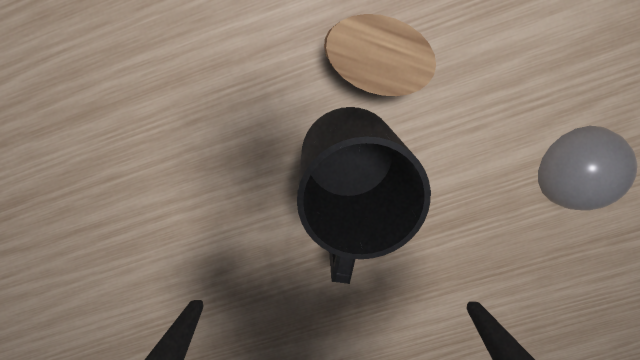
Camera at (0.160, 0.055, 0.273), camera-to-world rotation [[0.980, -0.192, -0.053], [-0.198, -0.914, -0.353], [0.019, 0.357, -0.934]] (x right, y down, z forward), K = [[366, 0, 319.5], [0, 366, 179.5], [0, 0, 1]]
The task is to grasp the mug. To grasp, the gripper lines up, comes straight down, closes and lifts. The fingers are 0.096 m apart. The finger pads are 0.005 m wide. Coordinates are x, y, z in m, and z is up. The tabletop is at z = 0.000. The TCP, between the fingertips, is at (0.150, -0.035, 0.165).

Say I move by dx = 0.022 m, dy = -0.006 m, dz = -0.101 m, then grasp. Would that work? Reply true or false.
true
